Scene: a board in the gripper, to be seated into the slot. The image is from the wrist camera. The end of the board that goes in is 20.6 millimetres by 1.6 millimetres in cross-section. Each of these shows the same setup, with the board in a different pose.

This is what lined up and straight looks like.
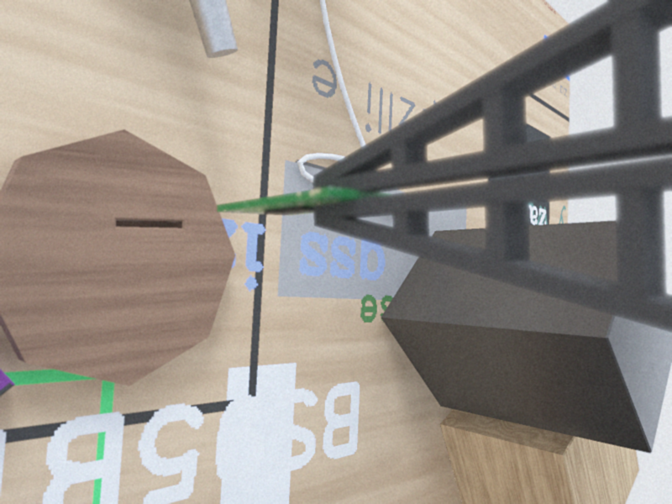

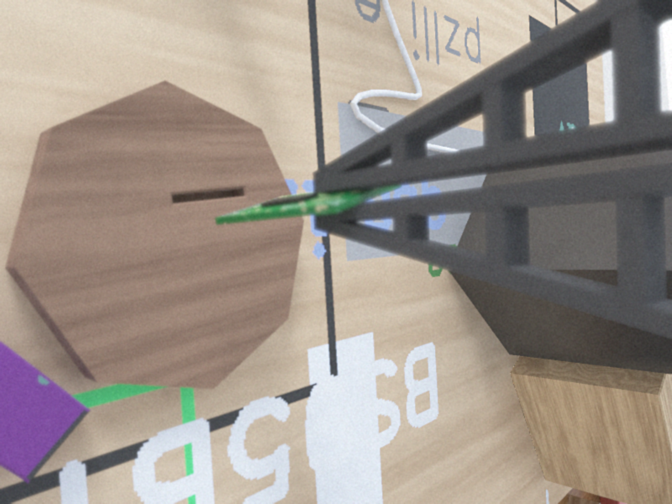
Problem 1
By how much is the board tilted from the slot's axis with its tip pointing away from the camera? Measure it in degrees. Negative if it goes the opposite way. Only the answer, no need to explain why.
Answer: -2

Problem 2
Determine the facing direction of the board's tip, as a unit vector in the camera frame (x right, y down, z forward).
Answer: [-0.74, 0.03, 0.67]

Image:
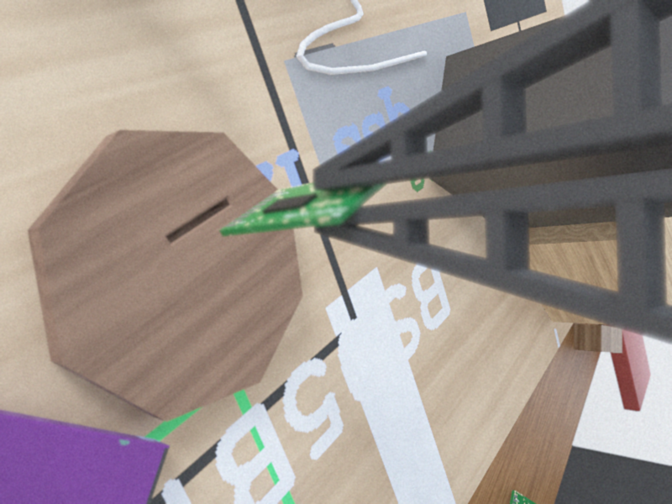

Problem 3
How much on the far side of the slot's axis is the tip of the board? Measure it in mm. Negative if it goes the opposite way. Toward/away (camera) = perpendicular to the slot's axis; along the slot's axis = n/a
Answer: 0.0

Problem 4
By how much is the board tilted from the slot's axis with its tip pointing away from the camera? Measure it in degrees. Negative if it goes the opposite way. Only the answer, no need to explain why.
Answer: 0

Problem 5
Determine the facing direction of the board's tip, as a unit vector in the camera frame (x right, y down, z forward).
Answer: [-0.73, 0.04, 0.68]
